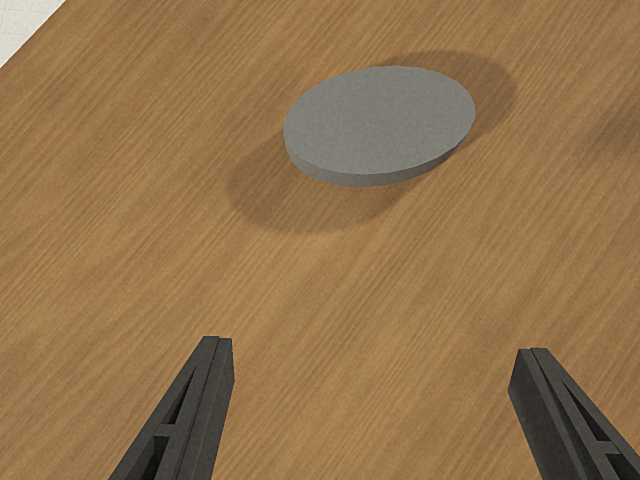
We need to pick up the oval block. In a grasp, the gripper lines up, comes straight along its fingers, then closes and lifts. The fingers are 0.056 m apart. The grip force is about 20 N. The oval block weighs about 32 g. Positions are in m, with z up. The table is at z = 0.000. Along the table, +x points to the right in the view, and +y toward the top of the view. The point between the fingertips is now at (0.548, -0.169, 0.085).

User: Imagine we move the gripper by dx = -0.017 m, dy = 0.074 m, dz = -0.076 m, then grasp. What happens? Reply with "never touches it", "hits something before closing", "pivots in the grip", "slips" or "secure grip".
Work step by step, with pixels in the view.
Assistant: Open fingertips: (229, 152) and (378, 156)
Their height above the table: 0.009 m
Way in: a finger hits the oval block at (381, 172).
Answer: hits something before closing
